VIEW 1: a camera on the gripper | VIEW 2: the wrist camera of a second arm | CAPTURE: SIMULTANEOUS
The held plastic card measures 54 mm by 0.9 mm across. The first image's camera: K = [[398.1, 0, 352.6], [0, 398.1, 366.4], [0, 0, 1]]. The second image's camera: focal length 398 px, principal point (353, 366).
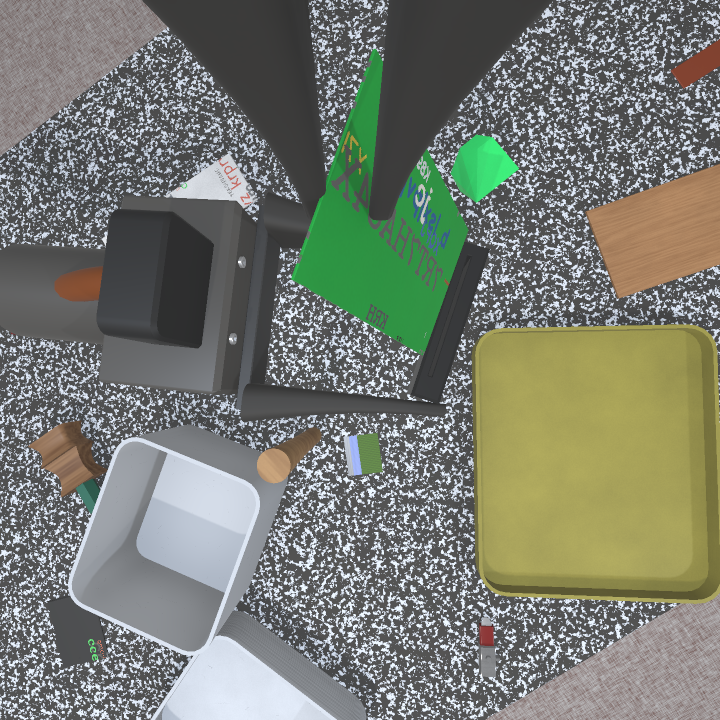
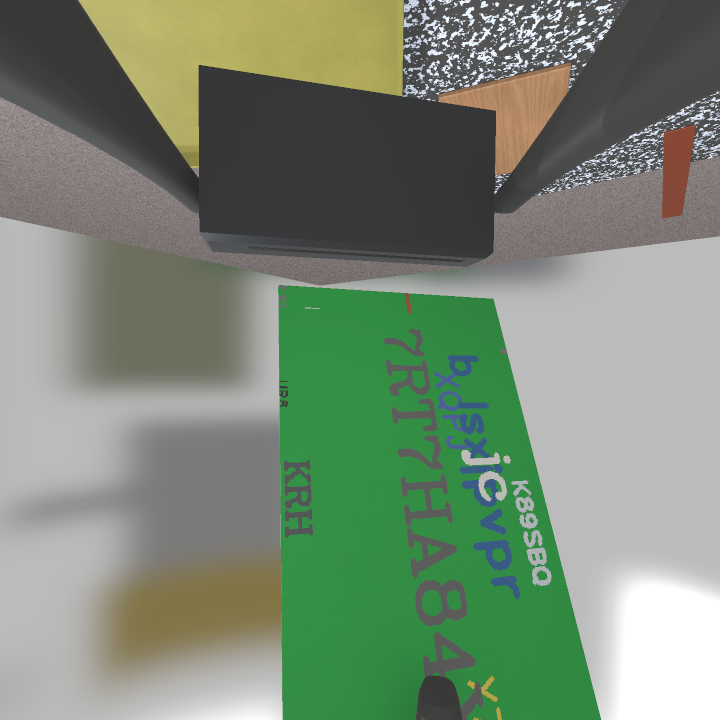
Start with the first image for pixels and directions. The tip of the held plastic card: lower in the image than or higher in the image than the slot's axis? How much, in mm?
higher, 8 mm
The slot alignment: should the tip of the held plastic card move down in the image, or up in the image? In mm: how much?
down, 8 mm
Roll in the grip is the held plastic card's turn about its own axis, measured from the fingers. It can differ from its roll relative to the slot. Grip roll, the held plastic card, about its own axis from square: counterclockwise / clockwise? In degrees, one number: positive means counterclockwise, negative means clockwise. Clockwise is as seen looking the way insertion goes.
-23
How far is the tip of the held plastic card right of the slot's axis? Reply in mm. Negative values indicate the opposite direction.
-3
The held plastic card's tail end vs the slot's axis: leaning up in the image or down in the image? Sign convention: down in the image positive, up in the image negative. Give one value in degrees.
-8
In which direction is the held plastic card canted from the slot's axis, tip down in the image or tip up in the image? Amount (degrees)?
down, 8 degrees
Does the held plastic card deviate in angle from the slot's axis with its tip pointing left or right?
right
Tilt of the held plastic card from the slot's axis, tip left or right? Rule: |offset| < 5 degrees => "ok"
right
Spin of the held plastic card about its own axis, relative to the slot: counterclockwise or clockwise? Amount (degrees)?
clockwise, 2 degrees
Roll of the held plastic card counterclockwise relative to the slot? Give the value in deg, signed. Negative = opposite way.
-2
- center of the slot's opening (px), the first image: (450, 315)
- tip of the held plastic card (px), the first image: (445, 292)
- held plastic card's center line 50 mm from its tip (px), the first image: (396, 237)
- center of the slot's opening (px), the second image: (362, 254)
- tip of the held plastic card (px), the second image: (392, 292)
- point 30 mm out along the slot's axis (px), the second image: (361, 375)
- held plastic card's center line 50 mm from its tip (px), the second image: (423, 514)
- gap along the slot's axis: 10 mm
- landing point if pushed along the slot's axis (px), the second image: (393, 250)
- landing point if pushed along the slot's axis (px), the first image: (441, 298)
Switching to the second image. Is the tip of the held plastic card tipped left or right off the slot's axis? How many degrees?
left, 6 degrees
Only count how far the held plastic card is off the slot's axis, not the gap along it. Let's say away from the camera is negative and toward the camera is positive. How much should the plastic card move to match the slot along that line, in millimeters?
-4 mm
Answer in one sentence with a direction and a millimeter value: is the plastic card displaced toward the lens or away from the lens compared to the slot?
It is displaced 4 mm toward the lens.
